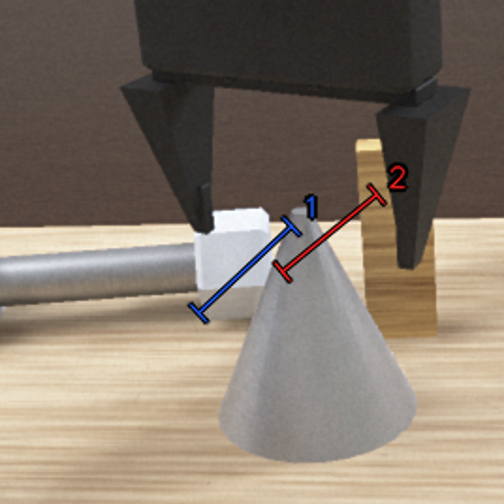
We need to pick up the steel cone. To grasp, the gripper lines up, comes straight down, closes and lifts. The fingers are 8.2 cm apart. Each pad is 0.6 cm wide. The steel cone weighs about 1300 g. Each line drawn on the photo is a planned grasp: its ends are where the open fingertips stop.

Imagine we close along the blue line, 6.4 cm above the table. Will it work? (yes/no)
no
